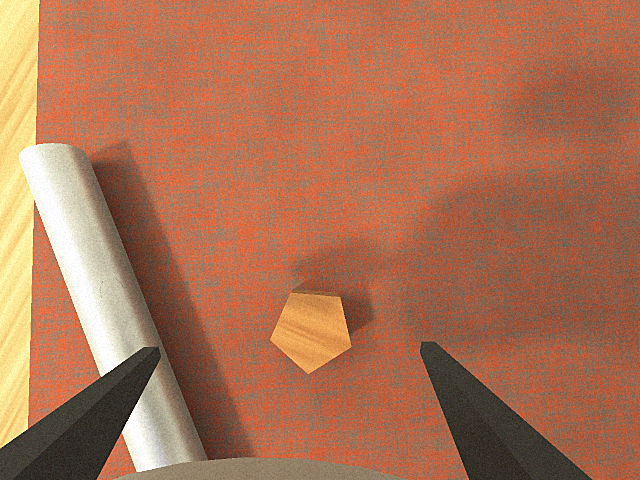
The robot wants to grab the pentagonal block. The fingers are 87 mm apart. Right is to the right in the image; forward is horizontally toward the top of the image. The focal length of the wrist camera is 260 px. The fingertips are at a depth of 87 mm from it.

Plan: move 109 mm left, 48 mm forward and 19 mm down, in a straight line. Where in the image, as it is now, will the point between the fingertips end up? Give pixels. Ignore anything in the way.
(30, 215)

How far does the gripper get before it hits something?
All the way

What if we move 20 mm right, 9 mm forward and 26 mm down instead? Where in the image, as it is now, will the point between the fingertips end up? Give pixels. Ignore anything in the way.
(341, 307)

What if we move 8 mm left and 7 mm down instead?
(270, 343)

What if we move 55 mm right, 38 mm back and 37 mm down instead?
(414, 405)

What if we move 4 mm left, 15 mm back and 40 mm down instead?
(289, 353)

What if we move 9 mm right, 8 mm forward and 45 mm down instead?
(316, 303)

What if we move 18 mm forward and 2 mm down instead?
(293, 294)
